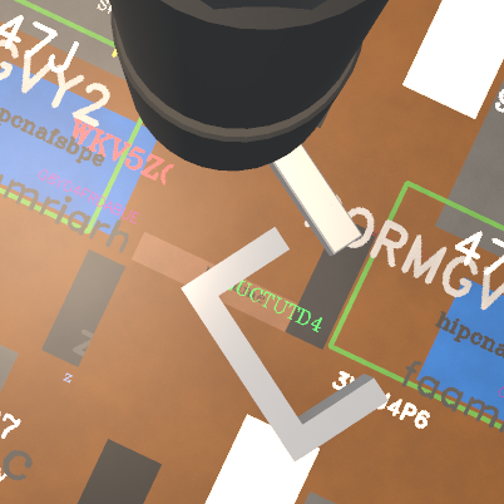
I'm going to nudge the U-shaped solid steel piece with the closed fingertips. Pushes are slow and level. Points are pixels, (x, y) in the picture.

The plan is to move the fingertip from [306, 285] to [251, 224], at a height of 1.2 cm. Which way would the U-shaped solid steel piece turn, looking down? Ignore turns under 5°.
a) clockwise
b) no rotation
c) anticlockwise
c
